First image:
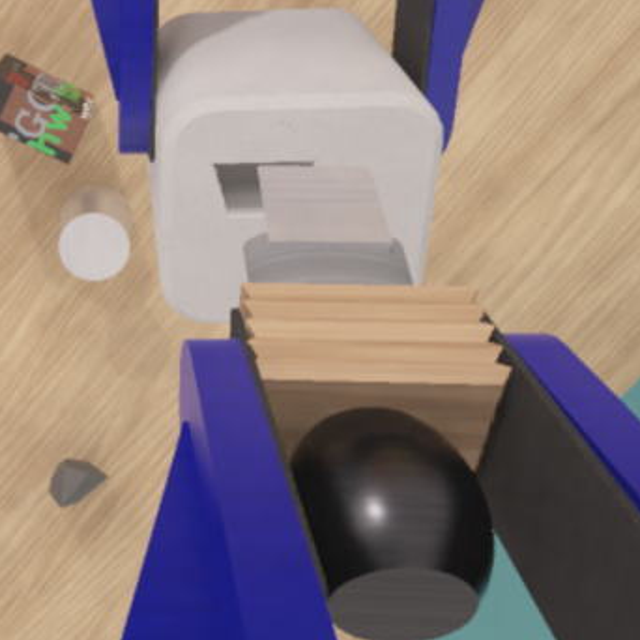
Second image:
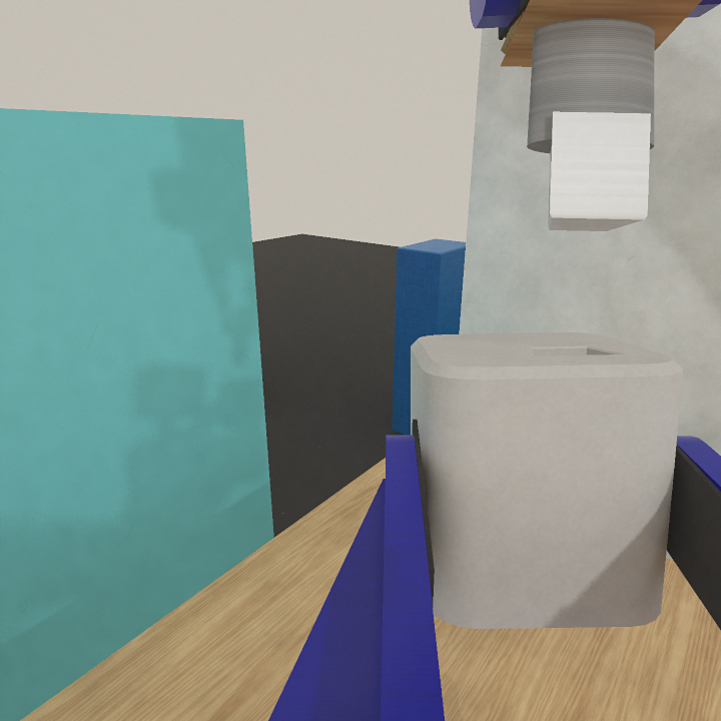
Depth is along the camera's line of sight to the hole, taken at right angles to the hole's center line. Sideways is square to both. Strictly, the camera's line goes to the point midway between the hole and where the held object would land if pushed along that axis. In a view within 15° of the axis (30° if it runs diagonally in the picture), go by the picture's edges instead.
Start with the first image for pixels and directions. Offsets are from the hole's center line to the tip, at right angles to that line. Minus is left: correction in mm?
-5.3 mm
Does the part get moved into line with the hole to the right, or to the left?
left
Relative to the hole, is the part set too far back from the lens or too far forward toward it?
Too far forward toward the lens, 8.0 mm.
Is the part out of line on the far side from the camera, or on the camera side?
On the camera side, 8.0 mm.
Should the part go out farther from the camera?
Yes
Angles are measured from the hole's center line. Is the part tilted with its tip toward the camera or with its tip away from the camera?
It's tilted 8° with its tip toward the camera.
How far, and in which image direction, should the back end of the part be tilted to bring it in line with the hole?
6° to the right
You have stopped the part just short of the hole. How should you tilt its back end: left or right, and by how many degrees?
Right, 6°
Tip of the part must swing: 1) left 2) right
1
